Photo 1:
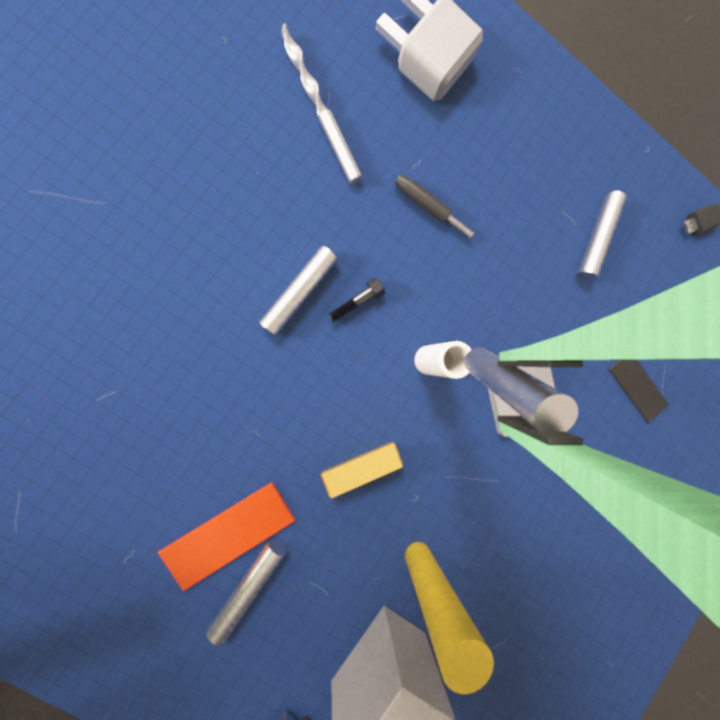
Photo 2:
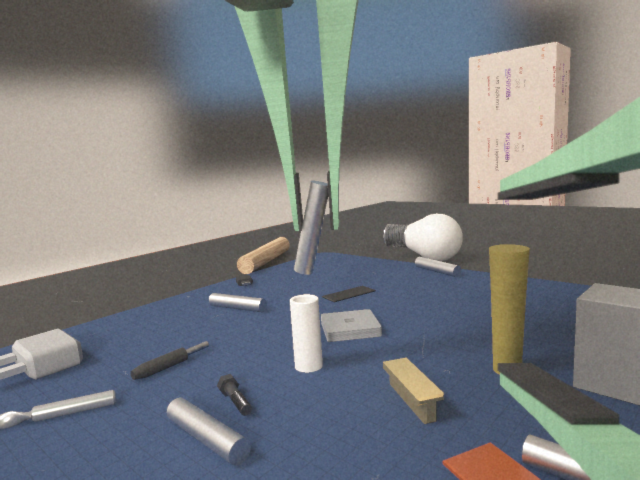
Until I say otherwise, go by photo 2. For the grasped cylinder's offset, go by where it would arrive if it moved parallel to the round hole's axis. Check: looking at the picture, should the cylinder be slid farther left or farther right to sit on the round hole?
Farther left
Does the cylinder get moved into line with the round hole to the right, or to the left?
left
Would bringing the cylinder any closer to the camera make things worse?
No
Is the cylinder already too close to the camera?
No
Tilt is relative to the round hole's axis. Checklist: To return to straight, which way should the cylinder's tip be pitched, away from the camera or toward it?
The tip should be pitched 6.1° toward the camera.
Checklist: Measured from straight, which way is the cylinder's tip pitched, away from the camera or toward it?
The tip is pitched 6.1° away from the camera.
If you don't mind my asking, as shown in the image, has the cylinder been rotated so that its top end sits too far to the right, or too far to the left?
Its top end sits 14.3° too far to the right.
